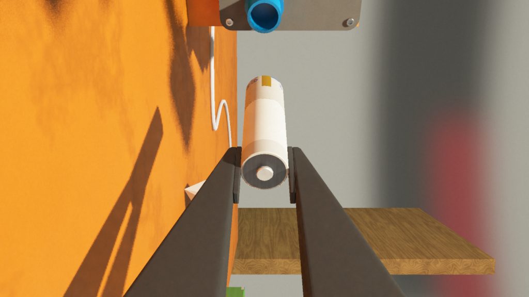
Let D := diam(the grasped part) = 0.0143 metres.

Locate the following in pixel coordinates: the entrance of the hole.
(264, 17)
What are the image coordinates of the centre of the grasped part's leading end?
(264, 91)
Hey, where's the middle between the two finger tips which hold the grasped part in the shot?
(264, 151)
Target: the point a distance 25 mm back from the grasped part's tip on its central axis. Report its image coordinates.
(264, 126)
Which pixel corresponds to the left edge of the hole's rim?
(250, 17)
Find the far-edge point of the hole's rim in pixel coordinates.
(264, 30)
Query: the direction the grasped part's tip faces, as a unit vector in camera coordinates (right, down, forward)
[0.00, -0.57, 0.82]
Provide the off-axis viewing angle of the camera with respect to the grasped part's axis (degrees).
28
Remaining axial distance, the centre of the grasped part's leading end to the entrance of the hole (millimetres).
85.1 mm
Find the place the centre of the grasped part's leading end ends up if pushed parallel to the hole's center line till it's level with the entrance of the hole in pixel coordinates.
(264, 16)
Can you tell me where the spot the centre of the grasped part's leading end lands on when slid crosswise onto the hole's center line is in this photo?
(264, 92)
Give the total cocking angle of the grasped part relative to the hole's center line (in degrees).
0
